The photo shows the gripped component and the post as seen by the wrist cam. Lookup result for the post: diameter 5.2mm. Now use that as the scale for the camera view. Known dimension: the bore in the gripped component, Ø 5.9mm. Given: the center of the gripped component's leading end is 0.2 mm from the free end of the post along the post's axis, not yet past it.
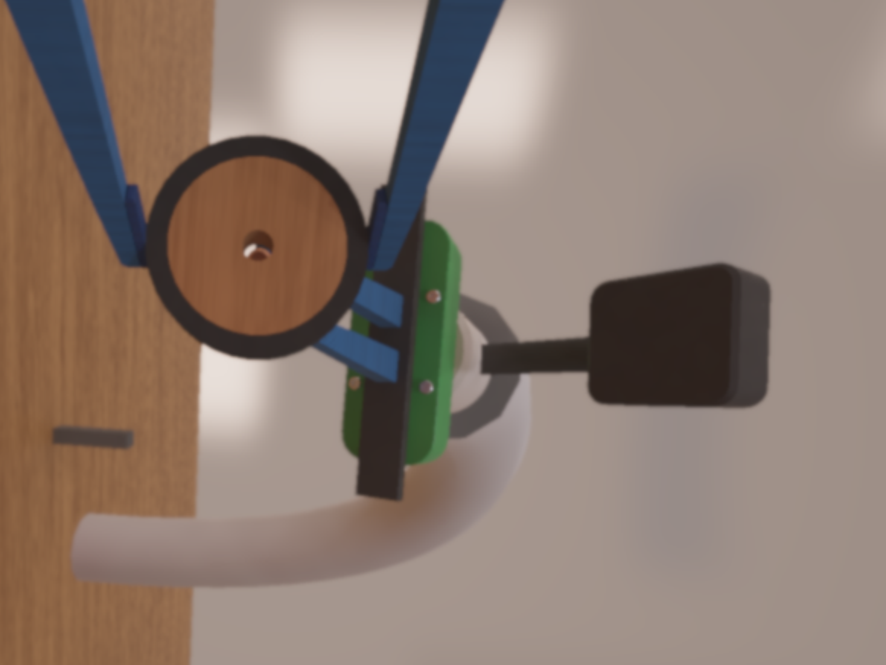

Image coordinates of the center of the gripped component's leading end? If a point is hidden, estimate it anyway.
(258, 258)
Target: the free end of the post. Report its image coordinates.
(259, 259)
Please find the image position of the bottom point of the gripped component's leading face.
(258, 361)
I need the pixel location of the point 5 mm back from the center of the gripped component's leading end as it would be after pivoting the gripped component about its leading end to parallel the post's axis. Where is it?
(258, 252)
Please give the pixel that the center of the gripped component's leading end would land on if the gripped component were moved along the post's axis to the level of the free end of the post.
(258, 259)
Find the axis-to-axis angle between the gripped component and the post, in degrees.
0°
